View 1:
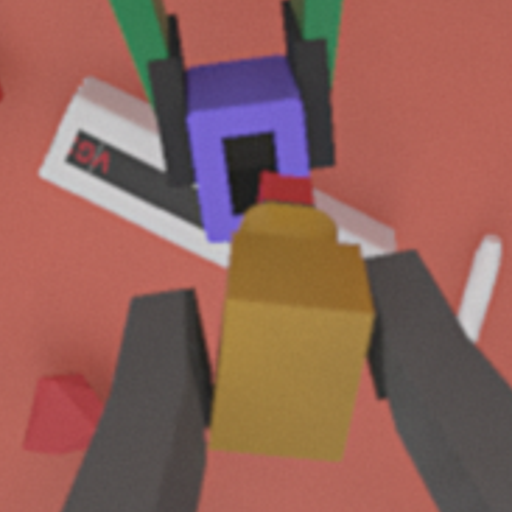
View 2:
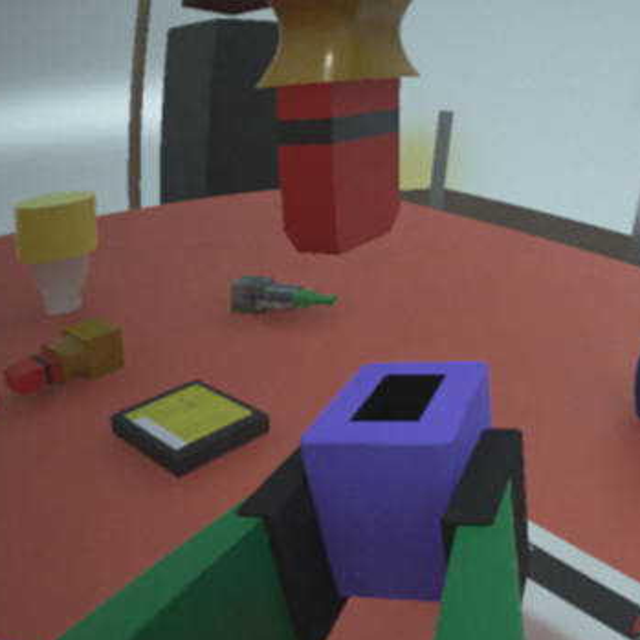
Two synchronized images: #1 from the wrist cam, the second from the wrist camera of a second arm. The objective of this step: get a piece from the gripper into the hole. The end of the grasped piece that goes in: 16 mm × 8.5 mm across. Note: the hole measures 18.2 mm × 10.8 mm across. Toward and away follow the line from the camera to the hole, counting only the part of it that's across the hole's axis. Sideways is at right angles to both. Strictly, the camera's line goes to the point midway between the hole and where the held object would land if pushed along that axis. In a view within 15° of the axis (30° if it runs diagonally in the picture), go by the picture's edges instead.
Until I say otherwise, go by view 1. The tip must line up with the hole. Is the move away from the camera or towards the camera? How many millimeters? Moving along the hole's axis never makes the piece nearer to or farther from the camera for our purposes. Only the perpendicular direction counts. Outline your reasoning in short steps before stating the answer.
View 1: tip at [281, 208], hole at [252, 174]
View 2: tip at [345, 241], hole at [400, 396]
Let g be the gap along the axis, d the offset away from view 1's camera, and s the offset to the right in view 1
s ≈ 4.1 mm
In view 1 it looks 6.8 mm out along the axis: 0.44 g + 0.9 d - 0.02 s = 6.8
In view 2 it looks 22.0 mm out along the axis: 0.93 g + 0.36 d + 0.1 s = 22.0
Solving: g = 25.0 mm, d = -4.6 mm
=> Away, 4.6 mm
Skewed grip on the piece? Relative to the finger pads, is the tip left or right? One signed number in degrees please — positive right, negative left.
4
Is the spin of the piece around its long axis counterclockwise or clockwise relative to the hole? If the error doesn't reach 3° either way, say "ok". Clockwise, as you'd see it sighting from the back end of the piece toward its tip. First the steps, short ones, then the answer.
Across its tip, its midline runs from [262, 206] to [300, 210]
Matched to the hole, that would run from [262, 210] to [300, 207]
So it's rolled about 13° clockwise
=> Clockwise
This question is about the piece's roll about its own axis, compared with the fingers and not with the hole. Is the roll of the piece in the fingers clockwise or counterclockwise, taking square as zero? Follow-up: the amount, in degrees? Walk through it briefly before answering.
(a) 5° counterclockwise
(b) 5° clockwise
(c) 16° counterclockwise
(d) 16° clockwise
Across its tip, its midline runs from [262, 206] to [300, 210]
Square in the fingers, that would run from [262, 211] to [300, 206]
So it's rolled about 16° clockwise
=> d
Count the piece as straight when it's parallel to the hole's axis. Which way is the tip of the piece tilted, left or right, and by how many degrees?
Right, 4 degrees
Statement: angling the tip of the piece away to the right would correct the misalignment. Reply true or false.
false
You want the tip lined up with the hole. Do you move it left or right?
Left
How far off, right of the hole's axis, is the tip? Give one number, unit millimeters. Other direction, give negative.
4.1
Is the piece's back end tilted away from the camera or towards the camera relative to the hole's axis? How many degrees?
Towards, 3°
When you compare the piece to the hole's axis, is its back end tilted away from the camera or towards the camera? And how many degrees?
Towards, 3°
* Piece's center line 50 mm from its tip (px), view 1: [287, 368]
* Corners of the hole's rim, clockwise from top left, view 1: [220, 137], [274, 130], [283, 210], [231, 217]
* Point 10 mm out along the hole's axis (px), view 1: [256, 197]
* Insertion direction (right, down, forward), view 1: [0.01, -0.49, 0.87]
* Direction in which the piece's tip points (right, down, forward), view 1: [0.09, -0.45, 0.89]
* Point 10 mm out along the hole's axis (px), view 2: [392, 334]
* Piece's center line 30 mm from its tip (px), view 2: [342, 20]
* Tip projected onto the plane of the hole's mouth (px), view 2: [367, 409]
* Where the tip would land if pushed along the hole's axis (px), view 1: [268, 150]
